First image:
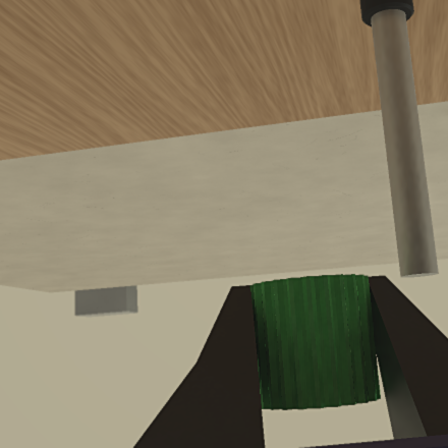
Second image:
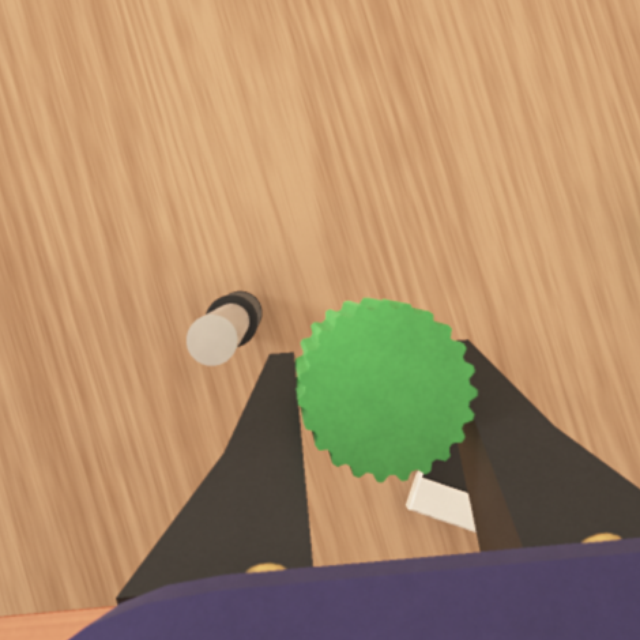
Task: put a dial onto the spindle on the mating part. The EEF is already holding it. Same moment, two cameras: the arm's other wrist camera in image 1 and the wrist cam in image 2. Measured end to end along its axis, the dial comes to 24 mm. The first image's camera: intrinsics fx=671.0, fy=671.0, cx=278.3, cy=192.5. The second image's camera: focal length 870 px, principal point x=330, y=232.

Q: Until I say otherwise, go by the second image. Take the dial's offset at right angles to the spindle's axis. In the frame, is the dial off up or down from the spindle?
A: down
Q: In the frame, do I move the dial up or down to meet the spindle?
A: up
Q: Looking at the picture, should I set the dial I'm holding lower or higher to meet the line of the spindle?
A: higher
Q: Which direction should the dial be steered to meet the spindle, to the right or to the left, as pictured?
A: It should be steered to the left.
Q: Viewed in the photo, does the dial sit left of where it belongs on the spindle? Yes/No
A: No
